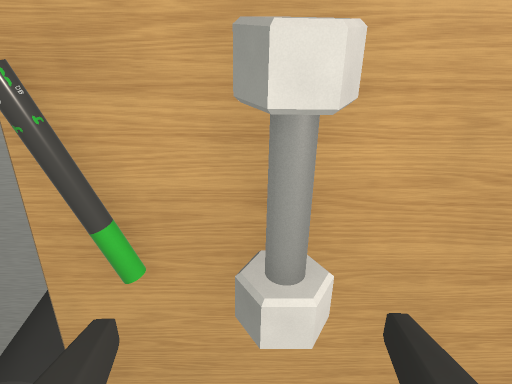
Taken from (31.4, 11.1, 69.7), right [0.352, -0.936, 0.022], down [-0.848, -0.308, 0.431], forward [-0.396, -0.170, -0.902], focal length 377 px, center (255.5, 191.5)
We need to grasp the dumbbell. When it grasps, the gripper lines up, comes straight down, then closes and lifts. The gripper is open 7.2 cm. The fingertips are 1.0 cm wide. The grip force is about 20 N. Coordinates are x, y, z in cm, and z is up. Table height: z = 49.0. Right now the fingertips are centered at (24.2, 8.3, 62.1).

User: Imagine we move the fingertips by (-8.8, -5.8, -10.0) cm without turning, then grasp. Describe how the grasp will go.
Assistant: It slips out as the fingers close.

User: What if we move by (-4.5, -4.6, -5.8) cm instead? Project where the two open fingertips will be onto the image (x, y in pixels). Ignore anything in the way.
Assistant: (232, 327) and (383, 324)

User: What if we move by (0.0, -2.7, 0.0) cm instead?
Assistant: (213, 353) and (467, 348)

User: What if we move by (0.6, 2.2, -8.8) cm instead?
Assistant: (132, 163) and (287, 161)

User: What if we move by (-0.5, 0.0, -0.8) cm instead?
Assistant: (122, 322) and (367, 317)
